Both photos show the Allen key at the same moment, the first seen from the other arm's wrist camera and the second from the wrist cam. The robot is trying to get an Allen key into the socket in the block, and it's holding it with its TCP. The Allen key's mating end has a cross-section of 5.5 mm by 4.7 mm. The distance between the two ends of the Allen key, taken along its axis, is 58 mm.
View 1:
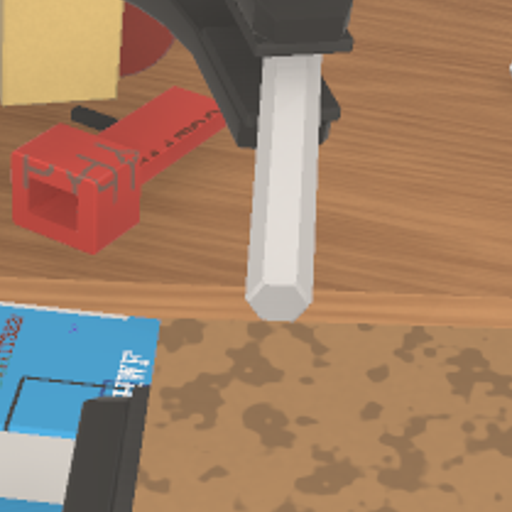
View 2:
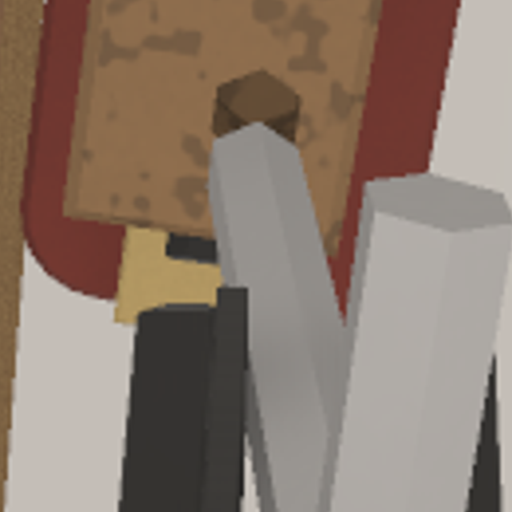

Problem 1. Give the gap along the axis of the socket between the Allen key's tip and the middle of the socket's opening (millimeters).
8.8
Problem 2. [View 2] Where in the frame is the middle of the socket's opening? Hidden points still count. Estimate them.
[256, 115]
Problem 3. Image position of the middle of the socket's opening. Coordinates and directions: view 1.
[274, 375]
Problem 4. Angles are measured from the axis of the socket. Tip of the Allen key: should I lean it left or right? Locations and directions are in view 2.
Right.
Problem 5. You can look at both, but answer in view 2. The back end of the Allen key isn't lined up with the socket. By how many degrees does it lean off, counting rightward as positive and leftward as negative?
+6°
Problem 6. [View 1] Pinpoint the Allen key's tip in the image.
[278, 303]
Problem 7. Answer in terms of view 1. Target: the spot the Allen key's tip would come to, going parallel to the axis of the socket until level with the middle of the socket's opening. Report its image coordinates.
[273, 375]
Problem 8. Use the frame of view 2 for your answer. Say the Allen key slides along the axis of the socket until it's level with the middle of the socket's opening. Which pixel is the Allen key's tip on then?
[256, 115]
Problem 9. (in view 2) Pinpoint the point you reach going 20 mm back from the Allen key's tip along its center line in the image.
[282, 310]
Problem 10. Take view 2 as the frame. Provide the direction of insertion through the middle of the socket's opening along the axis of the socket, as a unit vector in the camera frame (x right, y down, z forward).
[0.05, -0.43, 0.90]
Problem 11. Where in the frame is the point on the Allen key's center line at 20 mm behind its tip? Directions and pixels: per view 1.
[287, 143]
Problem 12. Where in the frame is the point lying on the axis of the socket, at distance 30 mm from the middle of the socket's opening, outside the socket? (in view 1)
[288, 154]
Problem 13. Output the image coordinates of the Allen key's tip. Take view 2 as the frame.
[252, 165]
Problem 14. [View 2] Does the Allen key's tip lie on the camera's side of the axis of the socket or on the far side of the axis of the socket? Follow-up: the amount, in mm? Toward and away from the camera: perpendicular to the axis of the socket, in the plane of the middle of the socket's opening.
0.0 mm
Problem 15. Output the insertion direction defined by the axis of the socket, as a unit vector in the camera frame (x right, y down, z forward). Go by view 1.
[-0.05, 0.70, -0.71]
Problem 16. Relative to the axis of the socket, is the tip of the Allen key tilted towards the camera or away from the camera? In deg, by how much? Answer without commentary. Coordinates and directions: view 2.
1 degree towards
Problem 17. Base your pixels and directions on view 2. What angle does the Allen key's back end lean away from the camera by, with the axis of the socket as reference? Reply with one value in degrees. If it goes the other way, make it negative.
1
